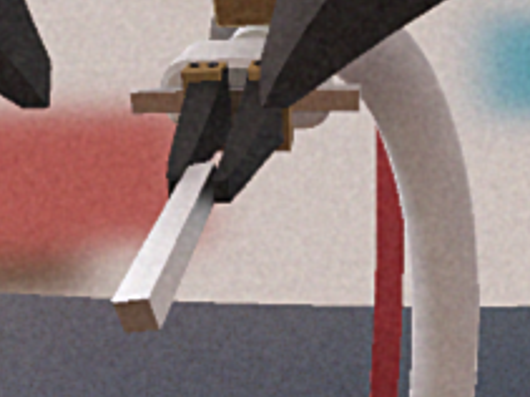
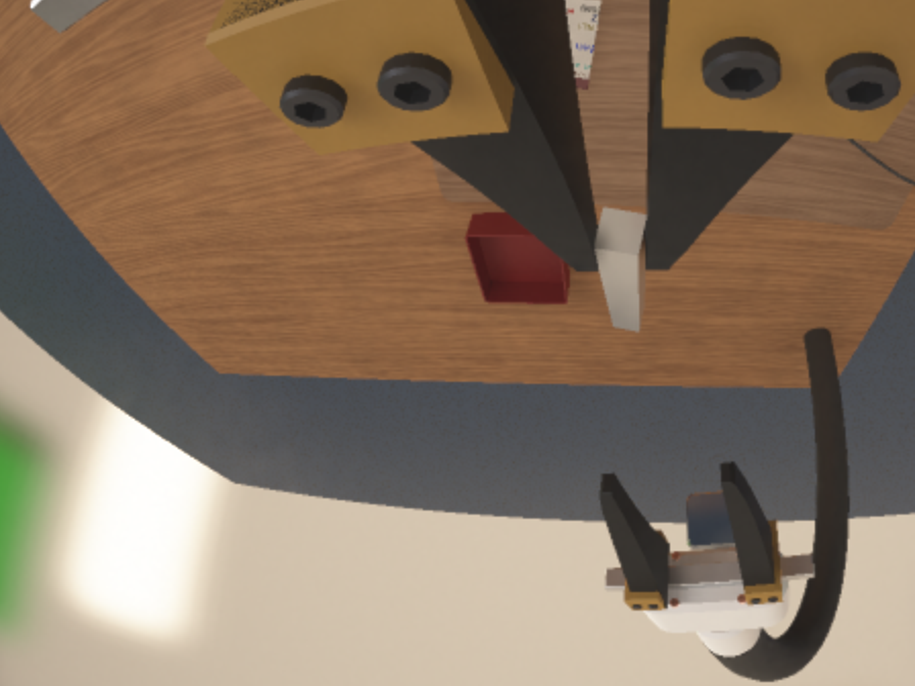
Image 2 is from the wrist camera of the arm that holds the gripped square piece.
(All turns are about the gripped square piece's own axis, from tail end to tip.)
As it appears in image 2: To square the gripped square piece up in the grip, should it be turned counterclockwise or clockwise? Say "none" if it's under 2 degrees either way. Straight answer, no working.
Counterclockwise
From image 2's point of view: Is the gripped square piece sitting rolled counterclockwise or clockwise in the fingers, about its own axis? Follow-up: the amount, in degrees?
Clockwise, 11 degrees
